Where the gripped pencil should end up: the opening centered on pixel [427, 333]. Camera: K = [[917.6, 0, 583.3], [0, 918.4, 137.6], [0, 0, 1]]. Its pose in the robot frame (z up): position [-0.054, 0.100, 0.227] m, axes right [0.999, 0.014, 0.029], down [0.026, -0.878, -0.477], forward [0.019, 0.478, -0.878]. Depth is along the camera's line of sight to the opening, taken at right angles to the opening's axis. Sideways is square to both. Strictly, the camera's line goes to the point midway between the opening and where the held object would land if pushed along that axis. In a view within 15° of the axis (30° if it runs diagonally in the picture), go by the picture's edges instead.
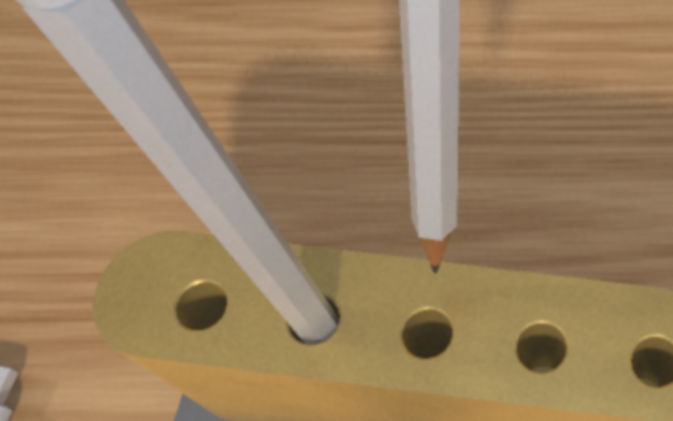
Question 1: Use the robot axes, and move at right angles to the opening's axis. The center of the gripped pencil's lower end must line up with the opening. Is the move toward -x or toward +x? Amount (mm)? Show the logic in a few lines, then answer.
Move to the right ≈ -5.0 mm, along [0.91, 0.41, 0.00]
Move further from the camera ≈ -8.0 mm, along [-0.41, 0.91, 0.00]
x: -5.0 × 0.91 + -8.0 × -0.41 = -1.3 mm
Answer: 1.3 mm -x
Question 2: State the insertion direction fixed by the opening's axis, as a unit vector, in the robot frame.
[0.00, 0.00, -1.00]
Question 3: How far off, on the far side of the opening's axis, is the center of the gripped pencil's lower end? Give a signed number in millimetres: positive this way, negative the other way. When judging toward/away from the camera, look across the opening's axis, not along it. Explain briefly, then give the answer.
Lower end at [435, 271], opening at [427, 333]
Gap along the axis ≈ 6.1 mm
Pushed straight in, it lands at [439, 283]
Its miss has a component of 41.9 px further from the camera
Scale that way ≈ 5.21 px/mm
Offset = 41.9 / 5.21 = 8.0 mm
Answer: 8.0
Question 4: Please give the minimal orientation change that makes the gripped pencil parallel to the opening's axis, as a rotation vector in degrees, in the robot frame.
[10, -5, 0]
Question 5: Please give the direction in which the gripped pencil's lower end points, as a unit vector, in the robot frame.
[-0.08, -0.17, -0.98]
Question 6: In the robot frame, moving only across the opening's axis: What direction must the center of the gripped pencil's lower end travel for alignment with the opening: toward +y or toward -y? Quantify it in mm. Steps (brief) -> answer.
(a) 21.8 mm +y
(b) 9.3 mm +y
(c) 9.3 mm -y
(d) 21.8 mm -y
Move to the right ≈ -5.0 mm, along [0.91, 0.41, 0.00]
Move further from the camera ≈ -8.0 mm, along [-0.41, 0.91, 0.00]
y: -5.0 × 0.41 + -8.0 × 0.91 = -9.3 mm
Answer: c
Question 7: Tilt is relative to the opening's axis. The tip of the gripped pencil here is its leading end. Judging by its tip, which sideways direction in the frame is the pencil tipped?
Left
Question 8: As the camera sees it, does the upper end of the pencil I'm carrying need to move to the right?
No
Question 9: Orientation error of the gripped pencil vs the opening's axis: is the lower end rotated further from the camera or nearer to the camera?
Nearer
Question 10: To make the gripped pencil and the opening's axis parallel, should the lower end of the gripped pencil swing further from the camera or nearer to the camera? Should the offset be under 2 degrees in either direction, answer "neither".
Further
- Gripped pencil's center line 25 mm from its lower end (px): [433, 191]
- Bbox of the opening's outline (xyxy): [401, 308, 452, 358]
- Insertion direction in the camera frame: [-0.03, 0.48, 0.88]
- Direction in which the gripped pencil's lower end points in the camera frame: [-0.11, 0.62, 0.78]
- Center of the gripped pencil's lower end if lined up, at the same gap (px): [422, 322]
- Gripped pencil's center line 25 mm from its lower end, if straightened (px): [417, 215]
